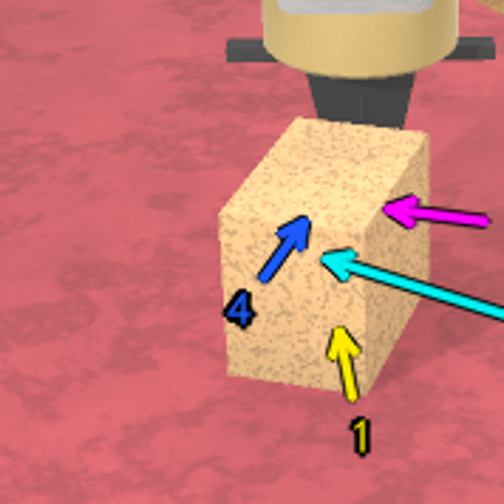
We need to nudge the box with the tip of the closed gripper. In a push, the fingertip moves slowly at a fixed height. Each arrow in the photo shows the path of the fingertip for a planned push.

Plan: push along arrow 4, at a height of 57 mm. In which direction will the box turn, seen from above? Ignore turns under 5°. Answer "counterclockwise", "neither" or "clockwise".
neither
